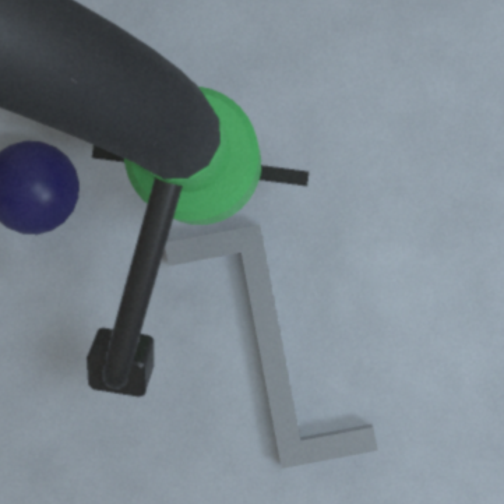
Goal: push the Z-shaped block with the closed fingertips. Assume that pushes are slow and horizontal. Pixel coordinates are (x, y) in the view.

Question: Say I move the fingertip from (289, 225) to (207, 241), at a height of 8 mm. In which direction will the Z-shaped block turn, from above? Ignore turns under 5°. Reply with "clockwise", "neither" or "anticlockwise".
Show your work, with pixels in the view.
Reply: In the view, it goes mostly left.
The center of mass is at (271, 345).
The push's line passes above the center of mass.
Pushing left, above the center of mass, turns it counterclockwise.
Answer: anticlockwise
